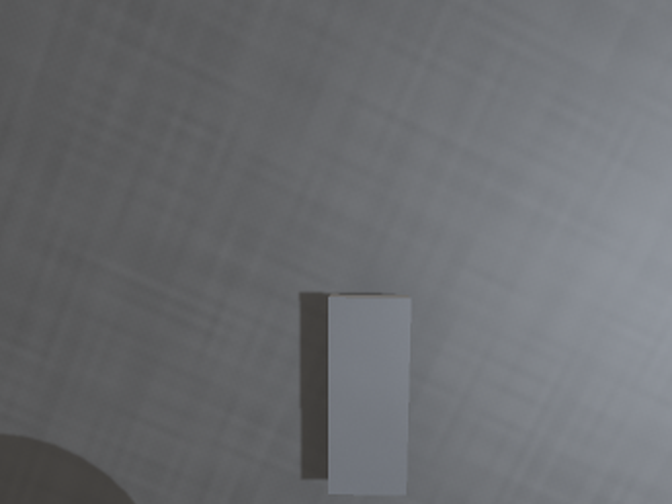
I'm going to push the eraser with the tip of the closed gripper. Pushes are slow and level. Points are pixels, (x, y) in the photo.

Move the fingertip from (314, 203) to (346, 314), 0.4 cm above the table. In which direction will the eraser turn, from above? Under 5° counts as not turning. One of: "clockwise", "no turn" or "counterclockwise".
no turn
